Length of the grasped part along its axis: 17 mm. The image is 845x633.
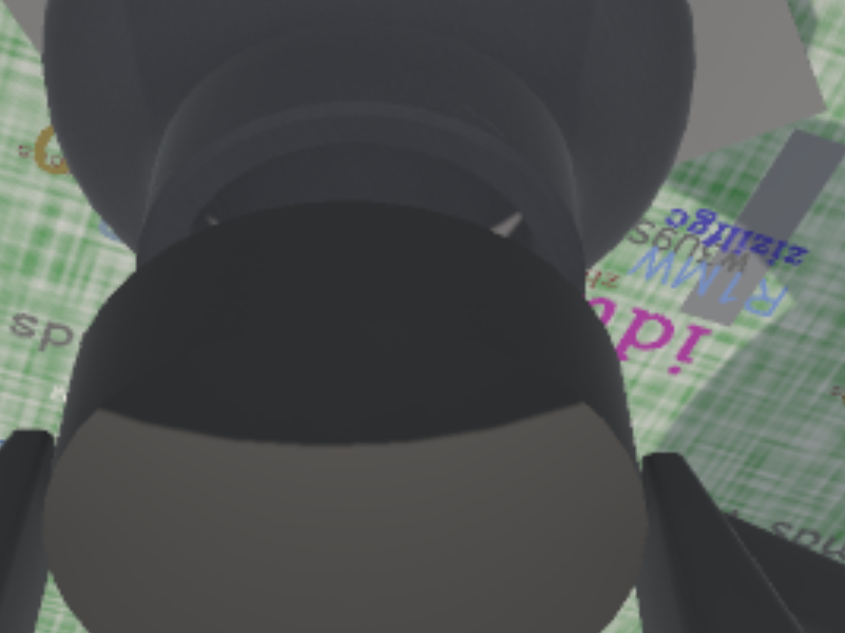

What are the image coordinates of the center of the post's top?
[360, 293]

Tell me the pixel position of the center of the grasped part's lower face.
[348, 417]

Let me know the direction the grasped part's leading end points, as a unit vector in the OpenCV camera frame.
[-0.02, -0.59, 0.81]

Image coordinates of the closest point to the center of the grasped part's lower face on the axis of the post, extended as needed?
[355, 432]

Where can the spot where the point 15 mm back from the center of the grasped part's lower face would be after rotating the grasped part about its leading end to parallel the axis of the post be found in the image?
[343, 528]

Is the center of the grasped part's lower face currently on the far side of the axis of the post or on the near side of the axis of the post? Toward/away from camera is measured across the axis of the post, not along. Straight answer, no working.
Near side

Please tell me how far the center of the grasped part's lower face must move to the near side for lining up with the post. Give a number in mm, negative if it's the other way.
-2.1
